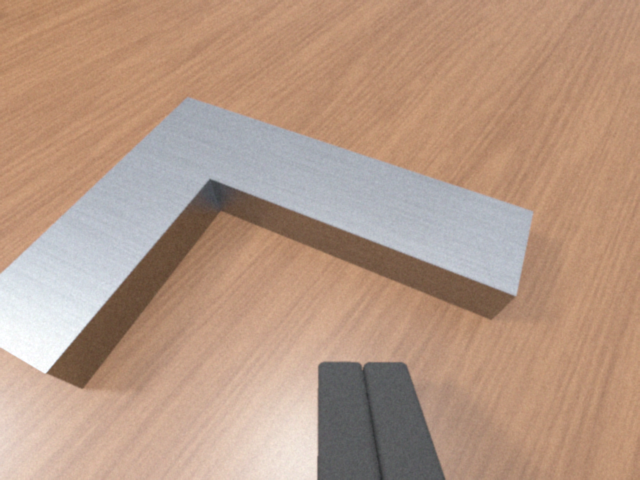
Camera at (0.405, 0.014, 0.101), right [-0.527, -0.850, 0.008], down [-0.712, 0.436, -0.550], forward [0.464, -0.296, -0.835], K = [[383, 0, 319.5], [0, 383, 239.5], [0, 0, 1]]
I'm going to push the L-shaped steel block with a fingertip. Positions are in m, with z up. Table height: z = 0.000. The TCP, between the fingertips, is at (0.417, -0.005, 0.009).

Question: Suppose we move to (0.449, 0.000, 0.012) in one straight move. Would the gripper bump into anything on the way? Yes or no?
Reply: No

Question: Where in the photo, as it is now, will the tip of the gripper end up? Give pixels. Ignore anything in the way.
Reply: (273, 286)
